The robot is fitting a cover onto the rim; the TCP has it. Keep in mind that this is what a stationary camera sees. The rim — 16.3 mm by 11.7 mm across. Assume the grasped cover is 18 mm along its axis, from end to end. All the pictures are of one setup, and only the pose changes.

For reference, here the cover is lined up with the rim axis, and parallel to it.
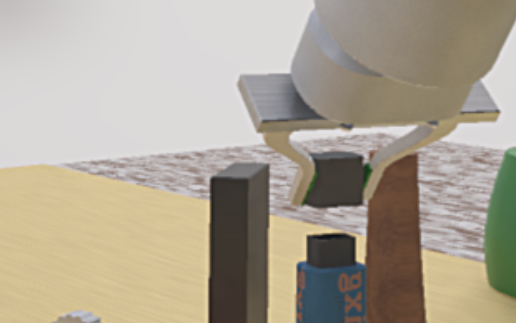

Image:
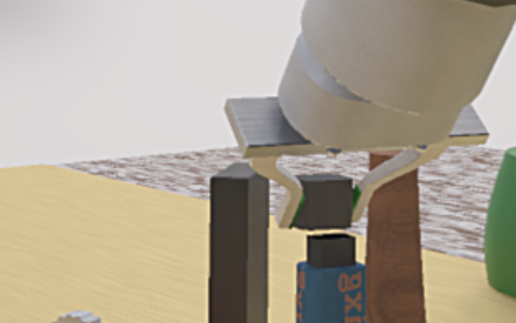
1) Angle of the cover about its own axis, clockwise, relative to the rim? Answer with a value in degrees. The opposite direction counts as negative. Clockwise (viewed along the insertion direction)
0

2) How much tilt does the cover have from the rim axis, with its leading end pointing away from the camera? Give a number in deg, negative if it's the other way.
-1

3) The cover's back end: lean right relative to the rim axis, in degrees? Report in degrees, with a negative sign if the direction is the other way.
1

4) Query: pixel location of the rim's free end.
[331, 236]

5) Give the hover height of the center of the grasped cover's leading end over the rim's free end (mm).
3.9 mm

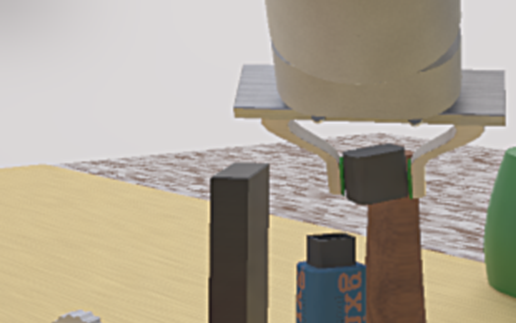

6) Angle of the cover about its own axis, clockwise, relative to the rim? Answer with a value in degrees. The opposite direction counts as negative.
4

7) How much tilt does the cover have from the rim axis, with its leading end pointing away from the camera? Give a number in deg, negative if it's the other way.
3

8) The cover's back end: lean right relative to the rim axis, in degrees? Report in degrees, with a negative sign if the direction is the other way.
-7

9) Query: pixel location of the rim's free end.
[331, 236]

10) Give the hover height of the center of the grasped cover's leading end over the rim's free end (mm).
13.0 mm

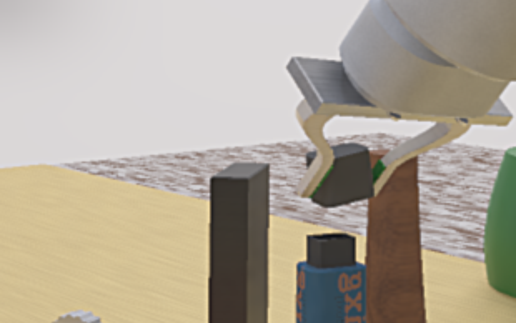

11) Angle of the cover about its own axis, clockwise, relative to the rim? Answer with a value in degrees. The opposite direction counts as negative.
1

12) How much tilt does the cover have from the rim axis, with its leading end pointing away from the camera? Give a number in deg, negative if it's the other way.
6

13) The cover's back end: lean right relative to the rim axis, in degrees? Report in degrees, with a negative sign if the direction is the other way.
-8

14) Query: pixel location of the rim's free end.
[331, 236]

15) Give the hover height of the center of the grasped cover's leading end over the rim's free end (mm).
13.5 mm

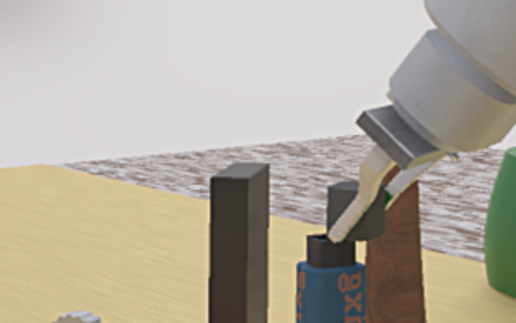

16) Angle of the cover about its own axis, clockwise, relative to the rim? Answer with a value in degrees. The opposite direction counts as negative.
-38

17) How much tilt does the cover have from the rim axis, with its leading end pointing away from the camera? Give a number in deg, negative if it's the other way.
0

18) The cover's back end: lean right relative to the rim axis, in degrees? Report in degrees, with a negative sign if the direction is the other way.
0

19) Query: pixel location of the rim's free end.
[331, 236]

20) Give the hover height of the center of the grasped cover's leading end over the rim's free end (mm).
1.9 mm

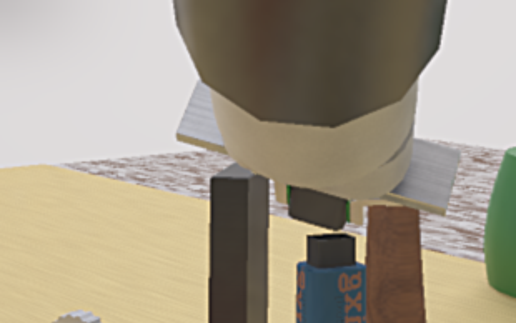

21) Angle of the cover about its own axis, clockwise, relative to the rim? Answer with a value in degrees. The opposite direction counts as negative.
40

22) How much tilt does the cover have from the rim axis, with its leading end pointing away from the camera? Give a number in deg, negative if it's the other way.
18

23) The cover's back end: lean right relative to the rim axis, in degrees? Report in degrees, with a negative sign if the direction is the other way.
10

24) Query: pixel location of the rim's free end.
[331, 236]

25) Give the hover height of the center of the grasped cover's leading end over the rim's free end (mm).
7.1 mm

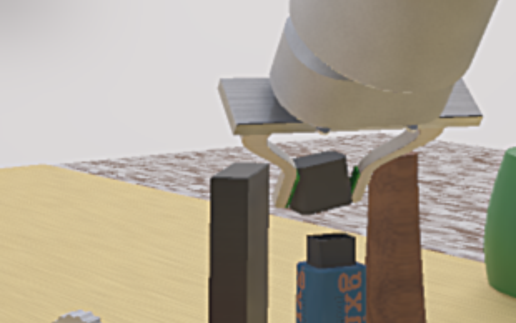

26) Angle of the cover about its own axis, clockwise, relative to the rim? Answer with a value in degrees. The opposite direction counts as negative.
4

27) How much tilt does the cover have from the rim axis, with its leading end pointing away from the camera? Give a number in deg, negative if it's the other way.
5

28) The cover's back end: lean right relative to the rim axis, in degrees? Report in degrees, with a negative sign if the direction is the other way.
-8

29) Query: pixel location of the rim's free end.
[331, 236]

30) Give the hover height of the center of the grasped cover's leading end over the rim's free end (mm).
9.7 mm
